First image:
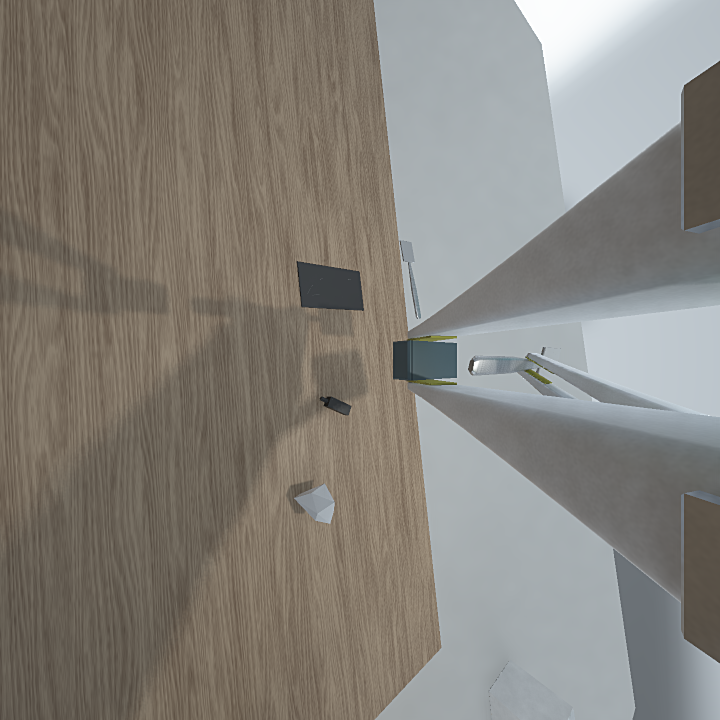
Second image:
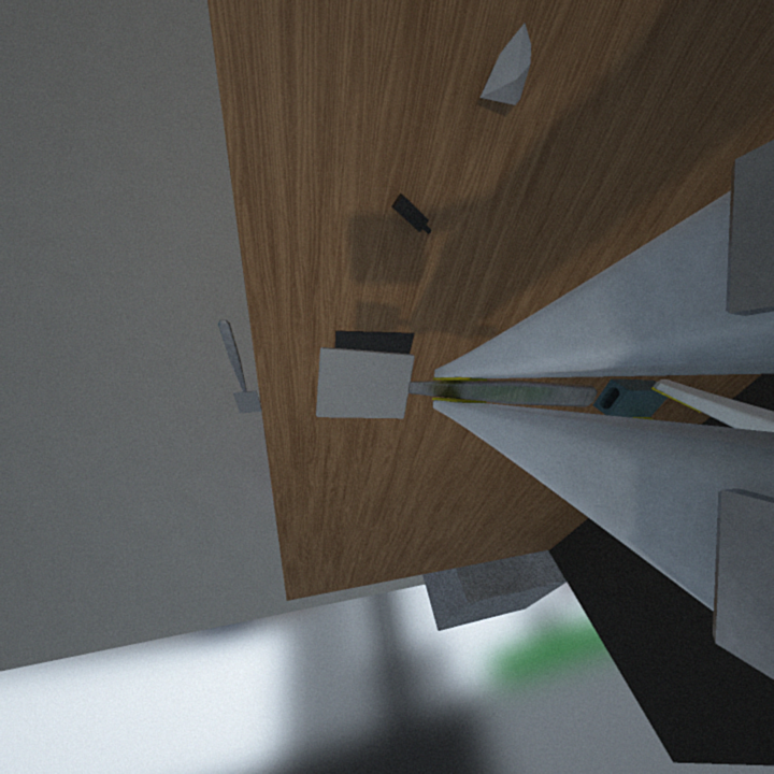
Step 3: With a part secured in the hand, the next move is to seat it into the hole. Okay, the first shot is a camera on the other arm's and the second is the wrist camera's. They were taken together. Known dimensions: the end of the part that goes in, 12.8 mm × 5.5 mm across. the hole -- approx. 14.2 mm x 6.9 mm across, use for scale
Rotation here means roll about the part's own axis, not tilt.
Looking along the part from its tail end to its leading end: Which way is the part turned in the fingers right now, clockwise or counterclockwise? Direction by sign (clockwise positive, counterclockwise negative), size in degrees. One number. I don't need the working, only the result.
+20
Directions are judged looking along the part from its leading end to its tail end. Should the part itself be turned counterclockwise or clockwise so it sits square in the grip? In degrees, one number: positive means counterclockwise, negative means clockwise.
-20
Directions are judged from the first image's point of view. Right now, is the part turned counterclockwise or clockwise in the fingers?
Counterclockwise
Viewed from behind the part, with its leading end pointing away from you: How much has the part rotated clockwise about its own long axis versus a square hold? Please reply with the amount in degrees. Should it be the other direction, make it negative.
+20
